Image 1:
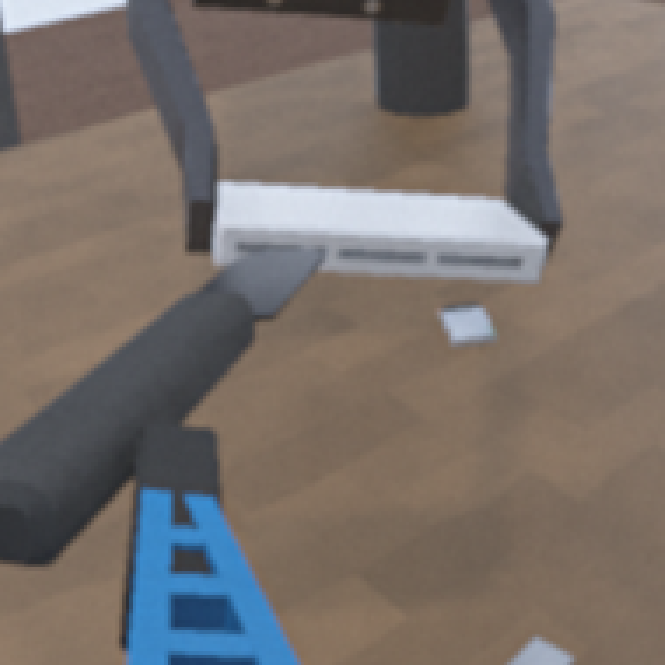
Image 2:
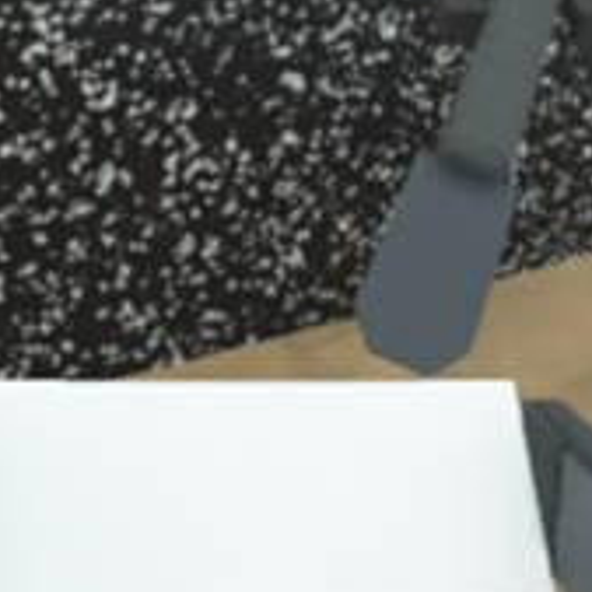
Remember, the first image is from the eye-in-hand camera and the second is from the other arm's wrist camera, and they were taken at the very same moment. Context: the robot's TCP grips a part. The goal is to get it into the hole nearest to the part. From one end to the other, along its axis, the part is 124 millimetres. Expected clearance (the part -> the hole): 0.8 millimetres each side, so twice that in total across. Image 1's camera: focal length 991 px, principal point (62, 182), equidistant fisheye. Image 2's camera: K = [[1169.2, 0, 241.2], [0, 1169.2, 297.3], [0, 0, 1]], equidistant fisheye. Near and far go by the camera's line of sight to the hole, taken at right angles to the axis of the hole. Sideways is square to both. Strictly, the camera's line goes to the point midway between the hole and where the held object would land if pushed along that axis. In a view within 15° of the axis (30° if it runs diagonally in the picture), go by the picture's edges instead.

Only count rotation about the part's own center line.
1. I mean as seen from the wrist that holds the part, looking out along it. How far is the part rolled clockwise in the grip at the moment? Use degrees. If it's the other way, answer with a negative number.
-11.8
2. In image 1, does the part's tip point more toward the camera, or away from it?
away
